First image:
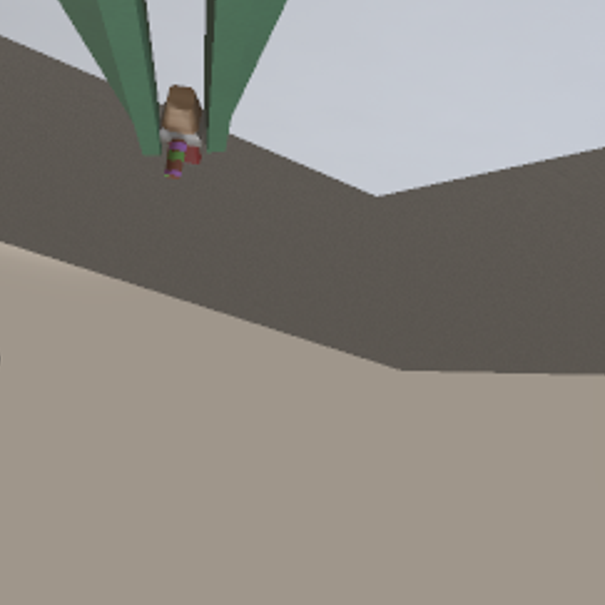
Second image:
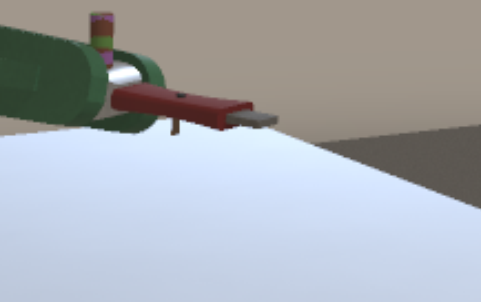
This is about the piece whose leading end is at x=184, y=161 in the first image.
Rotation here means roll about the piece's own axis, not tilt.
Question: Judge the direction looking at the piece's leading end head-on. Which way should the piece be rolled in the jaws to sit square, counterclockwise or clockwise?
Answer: Clockwise

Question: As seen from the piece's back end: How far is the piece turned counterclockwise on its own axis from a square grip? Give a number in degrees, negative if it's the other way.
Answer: -13.8

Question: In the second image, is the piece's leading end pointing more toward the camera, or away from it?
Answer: Toward

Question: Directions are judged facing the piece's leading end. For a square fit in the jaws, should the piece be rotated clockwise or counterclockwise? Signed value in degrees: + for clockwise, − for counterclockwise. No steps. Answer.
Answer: 13.8

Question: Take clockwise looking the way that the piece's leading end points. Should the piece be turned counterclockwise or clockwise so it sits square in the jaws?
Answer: Counterclockwise
